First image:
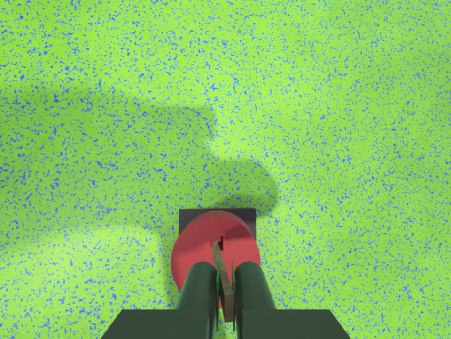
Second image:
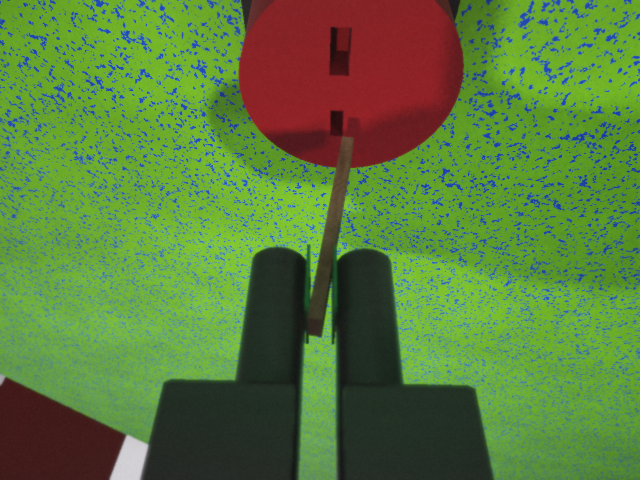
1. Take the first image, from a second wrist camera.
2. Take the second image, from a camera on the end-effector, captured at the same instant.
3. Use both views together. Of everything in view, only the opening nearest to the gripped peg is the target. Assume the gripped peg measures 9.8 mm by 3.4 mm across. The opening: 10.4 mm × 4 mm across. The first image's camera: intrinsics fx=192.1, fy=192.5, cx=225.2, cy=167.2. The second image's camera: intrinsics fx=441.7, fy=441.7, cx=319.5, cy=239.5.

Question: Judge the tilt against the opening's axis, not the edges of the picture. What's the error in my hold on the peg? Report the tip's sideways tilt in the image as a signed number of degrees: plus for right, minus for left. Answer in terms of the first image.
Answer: -8°

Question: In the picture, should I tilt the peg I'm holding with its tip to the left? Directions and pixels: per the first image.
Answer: No
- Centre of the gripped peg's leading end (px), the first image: (215, 249)
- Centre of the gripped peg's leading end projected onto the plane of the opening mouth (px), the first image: (215, 243)
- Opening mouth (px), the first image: (220, 243)
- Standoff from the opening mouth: 12 mm
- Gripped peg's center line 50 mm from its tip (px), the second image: (321, 289)
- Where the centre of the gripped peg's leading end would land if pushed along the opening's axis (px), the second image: (346, 124)
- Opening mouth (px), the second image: (336, 124)
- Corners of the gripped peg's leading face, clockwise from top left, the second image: (342, 136), (353, 137), (351, 161), (340, 160)
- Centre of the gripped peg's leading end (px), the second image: (347, 149)

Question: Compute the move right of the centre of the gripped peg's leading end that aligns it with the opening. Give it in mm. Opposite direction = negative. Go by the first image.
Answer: 3

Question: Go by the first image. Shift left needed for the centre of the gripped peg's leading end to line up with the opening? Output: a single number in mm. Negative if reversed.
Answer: -3
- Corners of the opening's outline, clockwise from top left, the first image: (217, 236), (222, 236), (222, 250), (217, 250)

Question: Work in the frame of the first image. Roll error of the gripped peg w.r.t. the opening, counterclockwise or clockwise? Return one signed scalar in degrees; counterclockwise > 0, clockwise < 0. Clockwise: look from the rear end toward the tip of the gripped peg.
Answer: 0

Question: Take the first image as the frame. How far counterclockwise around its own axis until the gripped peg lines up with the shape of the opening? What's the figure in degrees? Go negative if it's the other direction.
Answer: 0
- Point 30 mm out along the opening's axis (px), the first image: (218, 260)

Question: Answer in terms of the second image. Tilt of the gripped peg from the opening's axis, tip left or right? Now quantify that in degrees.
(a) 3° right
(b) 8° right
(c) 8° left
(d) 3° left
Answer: b

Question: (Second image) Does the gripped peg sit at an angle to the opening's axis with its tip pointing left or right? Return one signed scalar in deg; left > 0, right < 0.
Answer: -8
